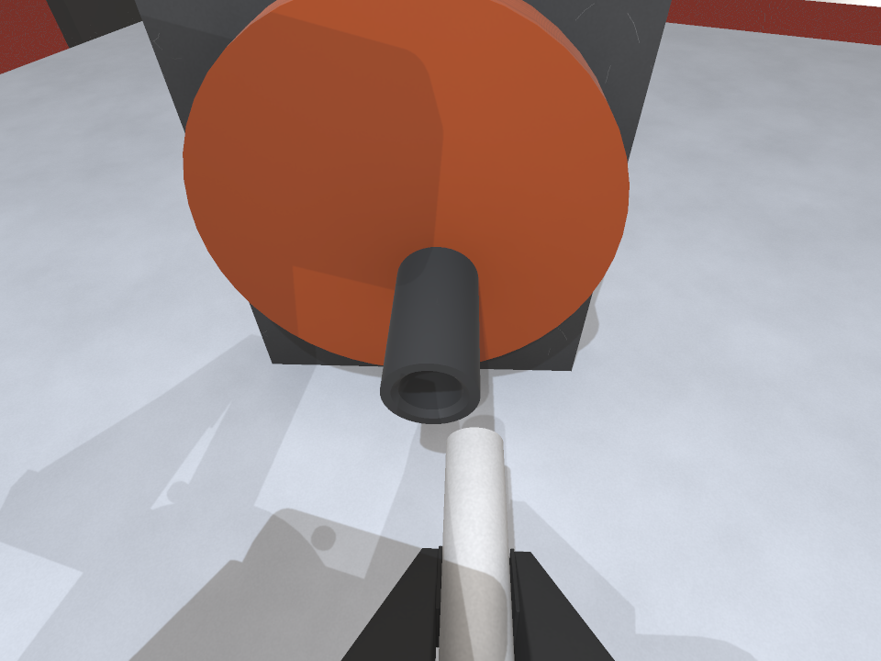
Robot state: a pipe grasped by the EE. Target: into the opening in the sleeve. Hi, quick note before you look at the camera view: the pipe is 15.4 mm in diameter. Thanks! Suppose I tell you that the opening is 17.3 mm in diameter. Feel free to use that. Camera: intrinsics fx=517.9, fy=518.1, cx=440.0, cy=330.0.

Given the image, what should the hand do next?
Move the pipe 12.3 mm left and 11.8 mm toward the camera. Then slide it straight in.
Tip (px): (474, 443)
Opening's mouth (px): (430, 395)
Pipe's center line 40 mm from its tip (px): (475, 603)
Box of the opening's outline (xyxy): [397, 375, 462, 414]
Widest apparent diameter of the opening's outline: 65 px
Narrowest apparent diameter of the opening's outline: 39 px
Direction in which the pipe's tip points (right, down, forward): [0.04, -0.72, 0.69]
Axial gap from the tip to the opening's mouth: 6.5 mm
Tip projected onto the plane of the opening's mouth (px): (474, 422)
